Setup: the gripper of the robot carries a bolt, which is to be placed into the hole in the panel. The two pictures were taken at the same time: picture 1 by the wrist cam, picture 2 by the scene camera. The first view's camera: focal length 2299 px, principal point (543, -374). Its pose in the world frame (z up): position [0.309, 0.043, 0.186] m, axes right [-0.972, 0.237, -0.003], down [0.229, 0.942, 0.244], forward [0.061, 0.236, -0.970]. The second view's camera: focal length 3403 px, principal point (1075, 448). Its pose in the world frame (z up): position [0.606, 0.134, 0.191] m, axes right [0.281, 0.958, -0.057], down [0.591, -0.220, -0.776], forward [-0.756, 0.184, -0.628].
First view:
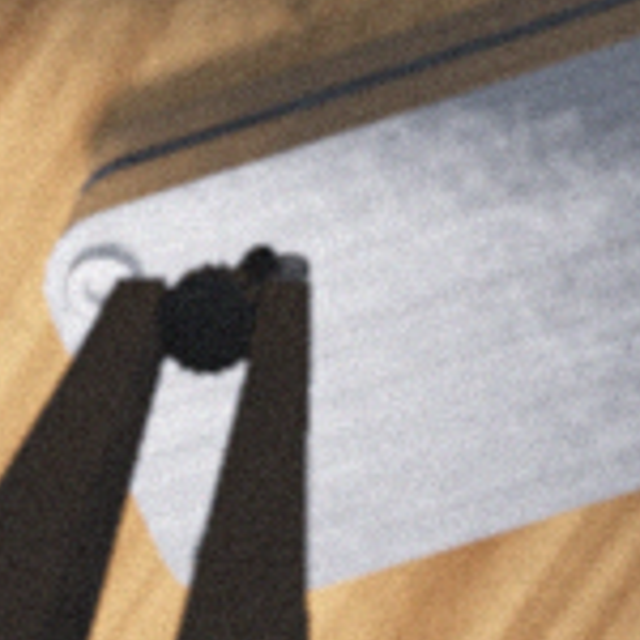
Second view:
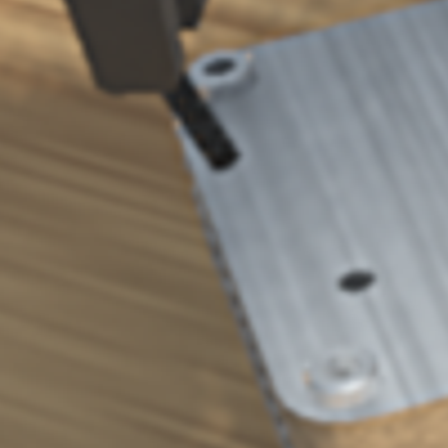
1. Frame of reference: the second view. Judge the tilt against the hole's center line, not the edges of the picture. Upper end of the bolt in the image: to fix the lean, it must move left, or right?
right
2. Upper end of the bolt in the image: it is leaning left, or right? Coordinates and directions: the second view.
left
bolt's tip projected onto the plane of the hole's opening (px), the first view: (283, 174)
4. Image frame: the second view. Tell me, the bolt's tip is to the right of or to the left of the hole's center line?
left
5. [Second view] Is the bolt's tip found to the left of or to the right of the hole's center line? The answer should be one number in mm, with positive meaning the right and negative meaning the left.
-8
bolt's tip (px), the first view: (262, 261)
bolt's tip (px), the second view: (226, 161)
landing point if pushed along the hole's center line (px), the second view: (259, 290)
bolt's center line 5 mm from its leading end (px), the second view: (197, 119)
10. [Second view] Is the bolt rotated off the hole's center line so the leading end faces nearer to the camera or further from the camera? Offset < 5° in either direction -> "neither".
neither
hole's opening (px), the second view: (356, 281)
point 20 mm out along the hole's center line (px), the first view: (261, 411)
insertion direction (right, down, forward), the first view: [0.00, -0.24, 0.97]
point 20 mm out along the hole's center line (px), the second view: (311, 90)
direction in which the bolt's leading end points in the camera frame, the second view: [0.32, 0.66, 0.67]
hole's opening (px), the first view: (291, 269)
